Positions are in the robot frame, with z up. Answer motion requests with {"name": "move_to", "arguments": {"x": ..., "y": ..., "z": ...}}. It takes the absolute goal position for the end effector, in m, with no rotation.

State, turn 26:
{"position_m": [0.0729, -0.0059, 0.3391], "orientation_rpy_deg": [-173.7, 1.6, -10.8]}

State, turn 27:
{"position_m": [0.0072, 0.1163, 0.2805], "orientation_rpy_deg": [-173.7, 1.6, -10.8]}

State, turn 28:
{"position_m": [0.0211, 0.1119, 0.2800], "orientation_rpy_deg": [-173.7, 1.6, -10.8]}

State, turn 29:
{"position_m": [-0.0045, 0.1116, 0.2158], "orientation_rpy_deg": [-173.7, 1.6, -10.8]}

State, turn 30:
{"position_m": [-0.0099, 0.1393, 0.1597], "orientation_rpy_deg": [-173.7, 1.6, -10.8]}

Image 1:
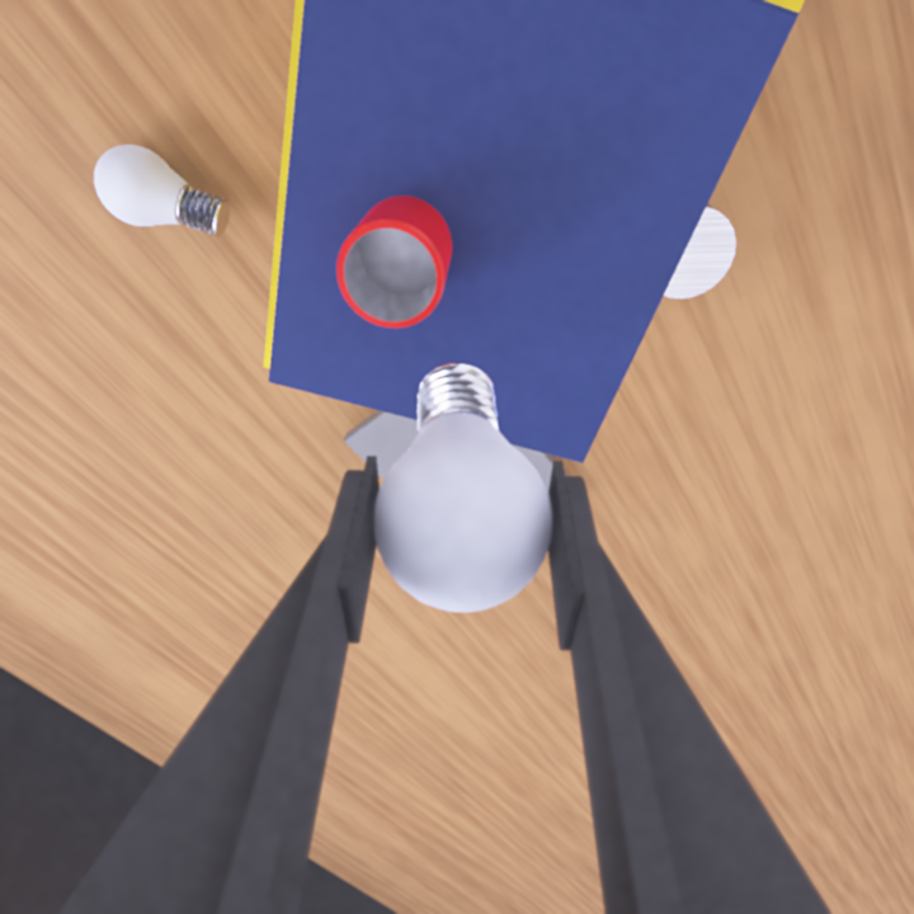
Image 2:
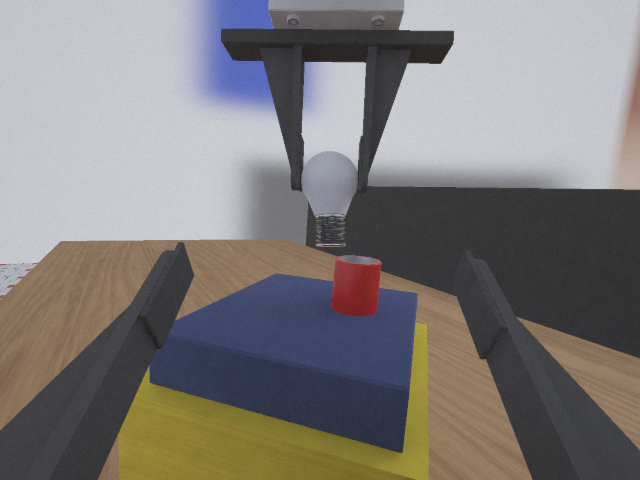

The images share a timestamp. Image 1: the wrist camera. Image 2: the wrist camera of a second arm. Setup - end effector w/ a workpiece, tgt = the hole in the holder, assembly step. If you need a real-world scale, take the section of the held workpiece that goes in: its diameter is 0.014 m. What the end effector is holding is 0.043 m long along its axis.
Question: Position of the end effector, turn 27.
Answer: [0.0072, 0.1163, 0.2805]
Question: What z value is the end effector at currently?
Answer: 0.1597
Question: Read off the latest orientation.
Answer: [-173.7, 1.6, -10.8]
